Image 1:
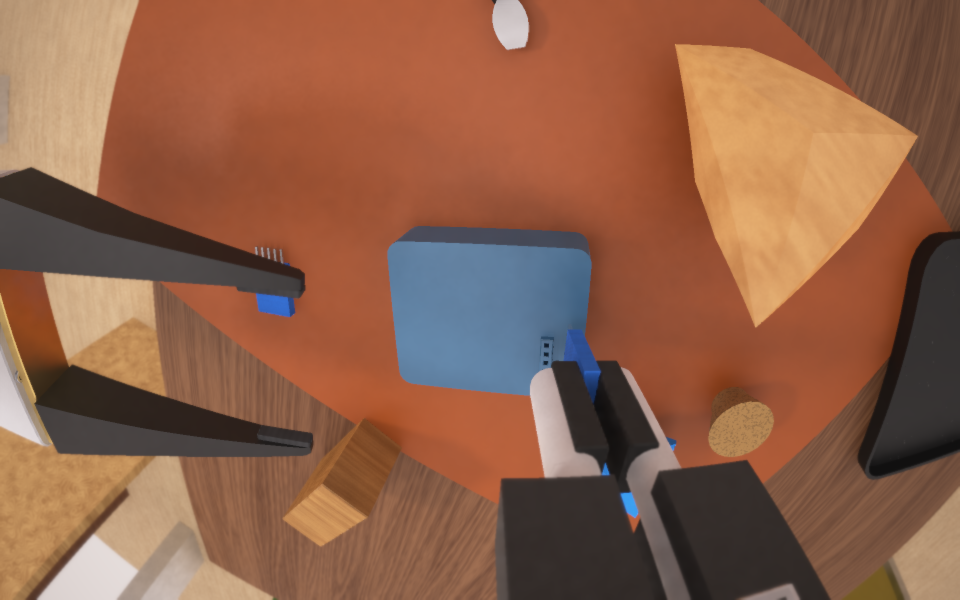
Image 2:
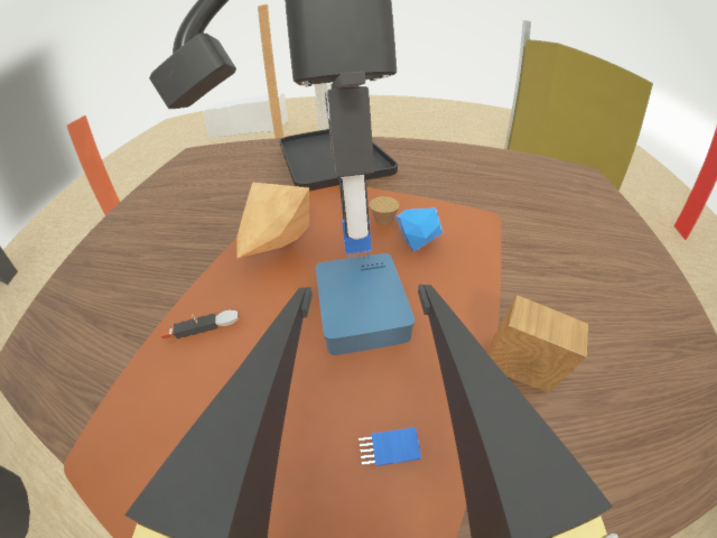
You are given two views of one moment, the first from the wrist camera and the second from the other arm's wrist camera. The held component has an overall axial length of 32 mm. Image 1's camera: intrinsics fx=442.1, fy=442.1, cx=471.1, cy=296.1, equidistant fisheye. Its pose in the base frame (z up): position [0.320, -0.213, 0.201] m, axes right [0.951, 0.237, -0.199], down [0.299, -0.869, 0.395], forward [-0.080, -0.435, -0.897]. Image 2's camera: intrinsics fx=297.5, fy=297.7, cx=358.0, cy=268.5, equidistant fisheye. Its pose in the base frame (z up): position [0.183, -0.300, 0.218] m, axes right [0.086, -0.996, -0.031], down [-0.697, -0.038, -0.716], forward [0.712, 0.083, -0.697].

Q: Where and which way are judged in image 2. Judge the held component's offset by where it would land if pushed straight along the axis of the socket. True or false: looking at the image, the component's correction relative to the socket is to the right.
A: True
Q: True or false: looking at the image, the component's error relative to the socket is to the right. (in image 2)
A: False
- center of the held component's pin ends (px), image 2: (359, 259)
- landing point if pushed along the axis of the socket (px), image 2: (359, 260)
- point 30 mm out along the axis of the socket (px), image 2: (372, 231)
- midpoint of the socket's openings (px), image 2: (372, 264)
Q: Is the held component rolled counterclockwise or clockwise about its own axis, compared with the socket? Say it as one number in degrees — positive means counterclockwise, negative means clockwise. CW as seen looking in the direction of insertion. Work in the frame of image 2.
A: -2
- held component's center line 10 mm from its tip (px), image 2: (357, 247)
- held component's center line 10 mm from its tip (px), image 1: (572, 359)
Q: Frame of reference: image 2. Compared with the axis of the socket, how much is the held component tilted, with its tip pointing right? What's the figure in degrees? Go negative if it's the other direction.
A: 3
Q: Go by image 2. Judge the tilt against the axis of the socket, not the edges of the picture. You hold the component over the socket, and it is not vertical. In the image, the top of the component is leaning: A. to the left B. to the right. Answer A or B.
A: A
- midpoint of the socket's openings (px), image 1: (545, 363)
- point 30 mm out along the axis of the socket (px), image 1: (539, 417)
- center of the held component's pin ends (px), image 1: (566, 344)
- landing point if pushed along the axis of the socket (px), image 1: (566, 342)
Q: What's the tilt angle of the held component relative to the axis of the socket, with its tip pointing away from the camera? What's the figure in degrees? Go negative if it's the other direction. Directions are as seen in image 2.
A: -11
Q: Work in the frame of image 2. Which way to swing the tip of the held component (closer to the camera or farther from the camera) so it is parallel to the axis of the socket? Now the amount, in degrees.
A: 11 degrees farther
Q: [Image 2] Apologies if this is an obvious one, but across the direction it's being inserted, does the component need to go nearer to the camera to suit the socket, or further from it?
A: nearer
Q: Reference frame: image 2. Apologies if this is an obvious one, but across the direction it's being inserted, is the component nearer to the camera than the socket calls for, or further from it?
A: further
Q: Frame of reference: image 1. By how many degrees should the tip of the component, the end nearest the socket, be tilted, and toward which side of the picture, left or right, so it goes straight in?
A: 11° to the right
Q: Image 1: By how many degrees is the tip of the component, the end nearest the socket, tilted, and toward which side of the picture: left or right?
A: 11° to the left
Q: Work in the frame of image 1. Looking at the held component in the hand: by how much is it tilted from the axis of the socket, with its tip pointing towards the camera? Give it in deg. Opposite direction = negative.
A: -1
